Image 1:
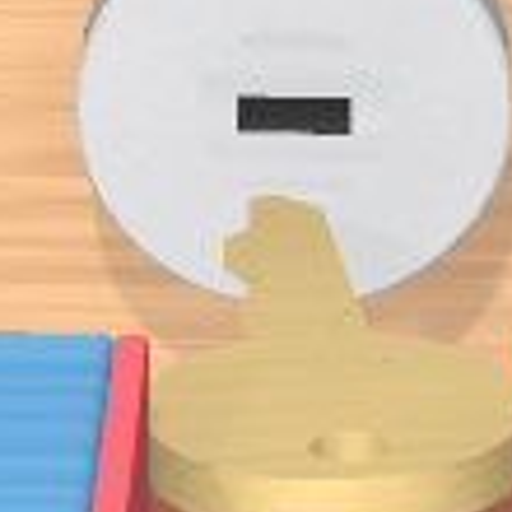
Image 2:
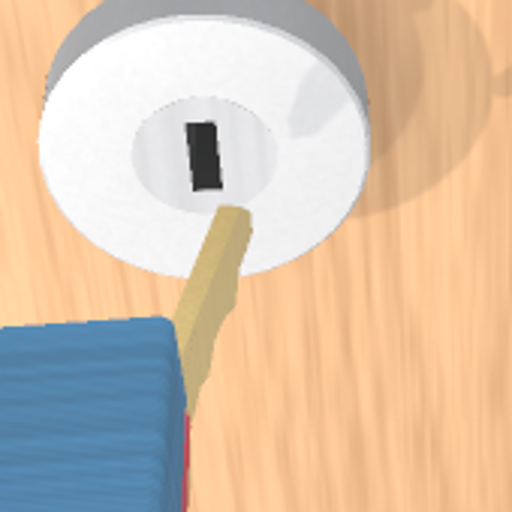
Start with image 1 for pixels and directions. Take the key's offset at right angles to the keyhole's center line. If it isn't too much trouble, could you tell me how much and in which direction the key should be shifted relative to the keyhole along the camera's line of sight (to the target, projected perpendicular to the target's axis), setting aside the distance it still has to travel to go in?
3.1 mm toward the camera

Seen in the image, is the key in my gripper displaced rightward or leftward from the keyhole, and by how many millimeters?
Leftward, 1.7 mm

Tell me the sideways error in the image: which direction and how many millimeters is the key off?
Left, 1.7 mm

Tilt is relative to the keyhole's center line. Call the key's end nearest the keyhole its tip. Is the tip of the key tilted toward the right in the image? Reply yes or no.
no

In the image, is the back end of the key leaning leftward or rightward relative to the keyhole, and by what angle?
Rightward, 7°

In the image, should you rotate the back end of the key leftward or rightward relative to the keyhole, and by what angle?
Leftward, 7°

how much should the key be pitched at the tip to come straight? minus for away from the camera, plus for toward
+11°

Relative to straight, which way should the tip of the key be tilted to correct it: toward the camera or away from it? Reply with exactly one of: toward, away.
toward

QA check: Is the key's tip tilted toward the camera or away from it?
The tip is tilted 11° away from the camera.
